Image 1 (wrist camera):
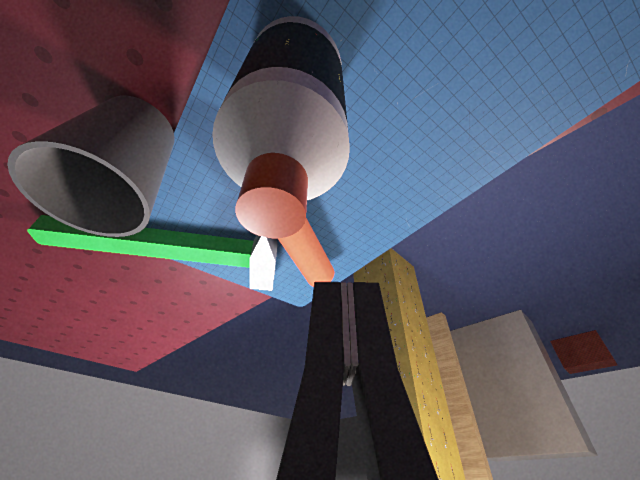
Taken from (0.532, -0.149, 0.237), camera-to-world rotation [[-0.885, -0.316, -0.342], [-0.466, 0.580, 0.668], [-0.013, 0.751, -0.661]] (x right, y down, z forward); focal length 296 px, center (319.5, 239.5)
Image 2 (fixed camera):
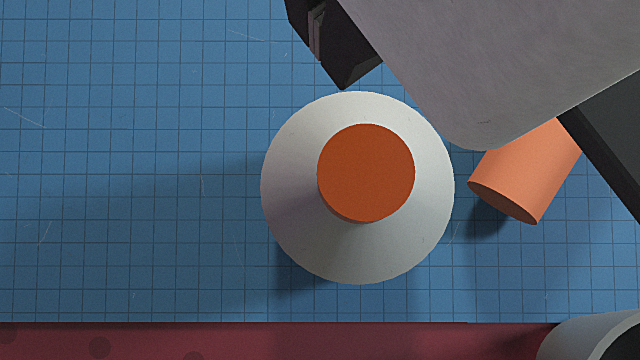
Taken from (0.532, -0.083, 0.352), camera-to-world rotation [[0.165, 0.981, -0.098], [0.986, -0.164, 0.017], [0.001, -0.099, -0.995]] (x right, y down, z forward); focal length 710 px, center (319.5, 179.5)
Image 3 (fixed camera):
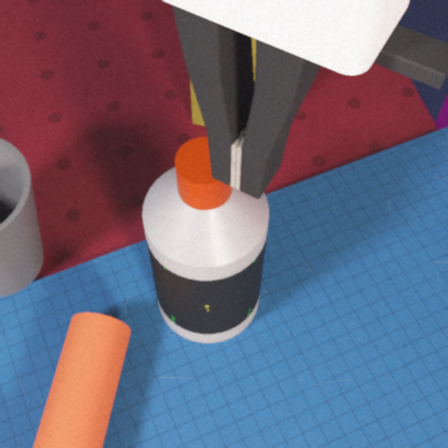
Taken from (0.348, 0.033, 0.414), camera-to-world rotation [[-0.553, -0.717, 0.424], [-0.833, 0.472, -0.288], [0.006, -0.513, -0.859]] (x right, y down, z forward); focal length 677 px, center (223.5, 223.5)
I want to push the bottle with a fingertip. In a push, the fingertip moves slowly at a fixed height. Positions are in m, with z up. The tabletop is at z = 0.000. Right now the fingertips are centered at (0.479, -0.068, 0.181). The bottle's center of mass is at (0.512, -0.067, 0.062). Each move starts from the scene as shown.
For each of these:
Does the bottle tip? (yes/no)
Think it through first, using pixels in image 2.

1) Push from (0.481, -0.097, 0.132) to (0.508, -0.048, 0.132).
Center of mass: (351, 196)
Path: (251, 98) to (418, 158)
The push is 0.132 m up, and the edge of the base is 0.034 m past the center of mass.
Tipping takes table friction over about 0.3, and most tables have more.
Answer: yes

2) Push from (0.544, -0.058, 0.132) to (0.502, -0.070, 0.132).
Center of mass: (351, 196)
Path: (408, 276) to (346, 150)
The push is 0.132 m up, and the edge of the base is 0.034 m past the center of mass.
Tipping takes table friction over about 0.3, and most tables have more.
Answer: yes
